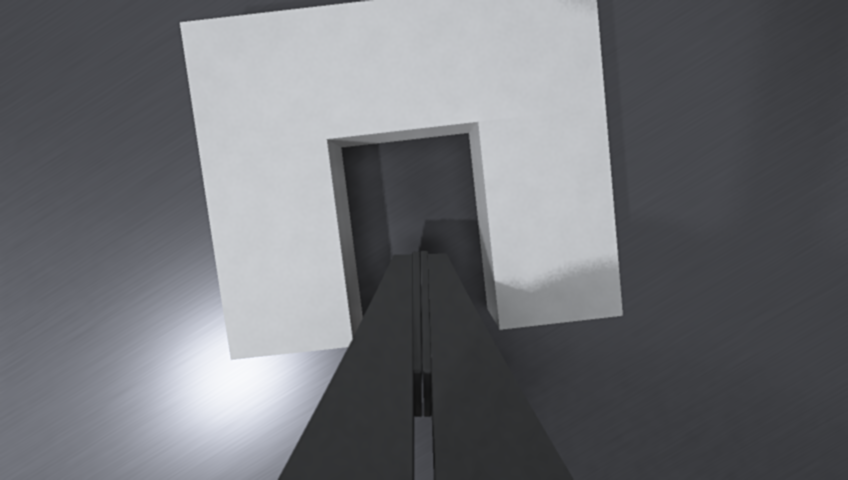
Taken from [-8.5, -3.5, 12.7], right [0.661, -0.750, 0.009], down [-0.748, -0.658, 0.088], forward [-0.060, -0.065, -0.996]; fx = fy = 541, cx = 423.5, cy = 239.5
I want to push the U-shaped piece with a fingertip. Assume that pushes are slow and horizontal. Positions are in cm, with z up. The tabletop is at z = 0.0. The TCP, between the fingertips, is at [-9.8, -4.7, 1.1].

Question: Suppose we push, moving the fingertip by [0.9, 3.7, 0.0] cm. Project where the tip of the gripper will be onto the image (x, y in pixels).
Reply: [315, 127]

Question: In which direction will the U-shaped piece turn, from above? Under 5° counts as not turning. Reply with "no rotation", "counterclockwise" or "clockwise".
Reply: clockwise
